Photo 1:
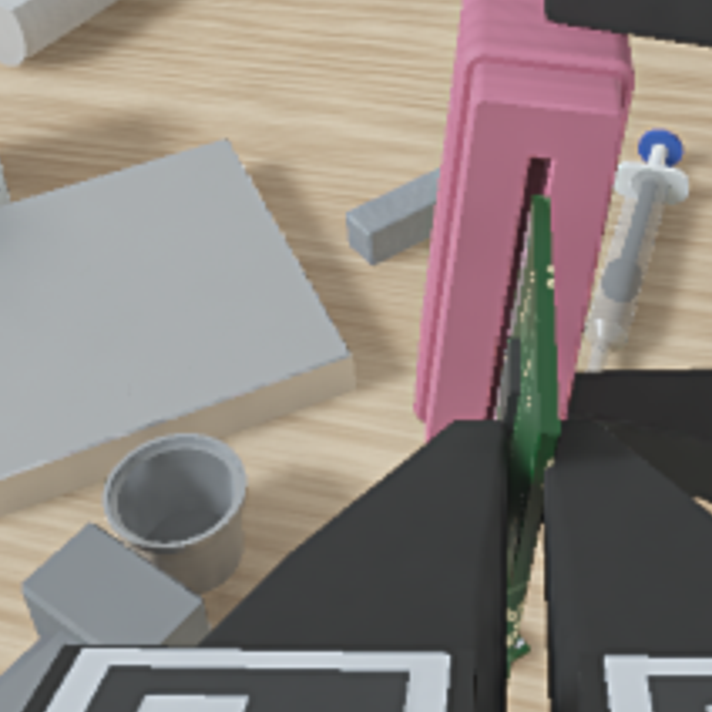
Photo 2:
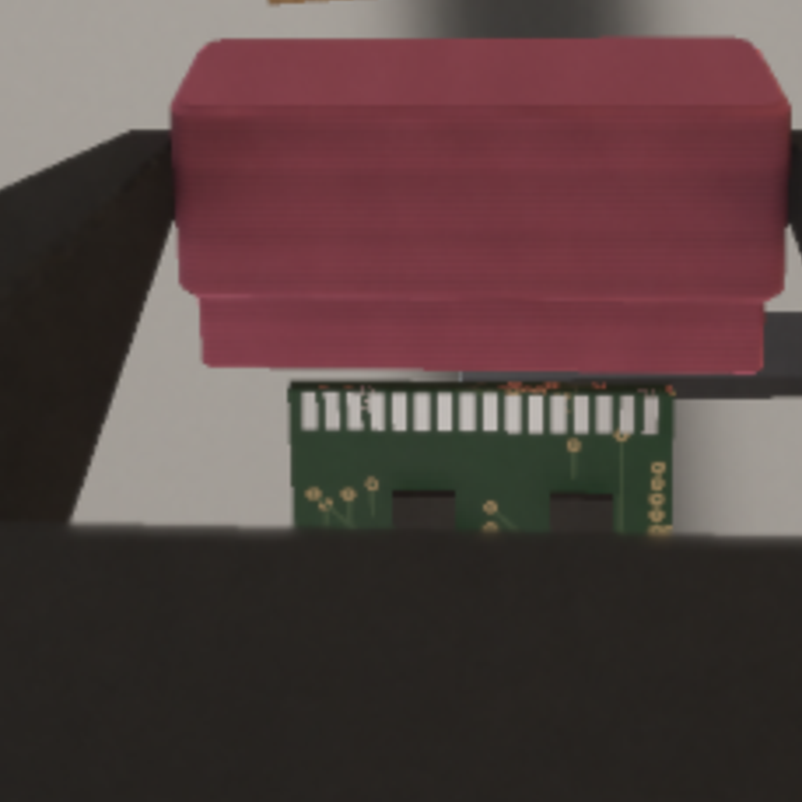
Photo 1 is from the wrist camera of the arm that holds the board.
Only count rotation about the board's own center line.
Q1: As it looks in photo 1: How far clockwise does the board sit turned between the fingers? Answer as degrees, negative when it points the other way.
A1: 9
